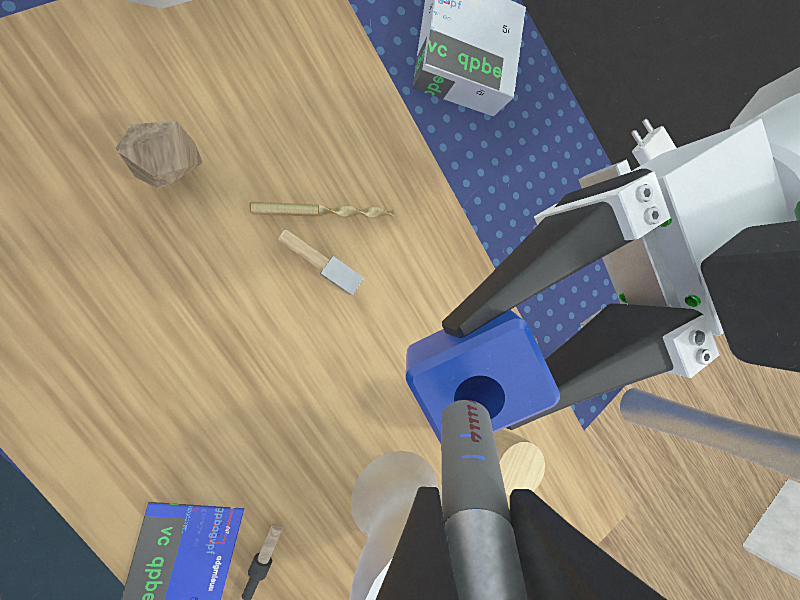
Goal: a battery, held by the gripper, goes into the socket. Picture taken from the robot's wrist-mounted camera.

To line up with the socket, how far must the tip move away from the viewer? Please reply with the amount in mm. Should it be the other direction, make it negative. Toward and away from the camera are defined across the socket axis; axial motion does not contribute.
2.3
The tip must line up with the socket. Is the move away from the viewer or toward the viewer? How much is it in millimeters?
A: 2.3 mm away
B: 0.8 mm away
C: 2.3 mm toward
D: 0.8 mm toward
A
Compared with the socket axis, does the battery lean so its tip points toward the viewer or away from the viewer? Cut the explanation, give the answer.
toward
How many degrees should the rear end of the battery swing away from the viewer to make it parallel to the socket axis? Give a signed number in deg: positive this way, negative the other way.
-8
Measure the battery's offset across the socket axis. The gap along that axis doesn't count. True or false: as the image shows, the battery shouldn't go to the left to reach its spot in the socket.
True
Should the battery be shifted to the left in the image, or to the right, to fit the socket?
It should be shifted to the right.
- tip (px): (465, 419)
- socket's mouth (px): (479, 399)
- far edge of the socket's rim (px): (486, 421)
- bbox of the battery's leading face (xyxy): [440, 399, 490, 437]
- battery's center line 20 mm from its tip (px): (471, 476)
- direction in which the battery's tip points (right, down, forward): [0.10, -0.37, 0.92]
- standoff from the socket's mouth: 12.2 mm
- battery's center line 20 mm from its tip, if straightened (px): (478, 465)
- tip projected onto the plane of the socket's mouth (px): (459, 398)
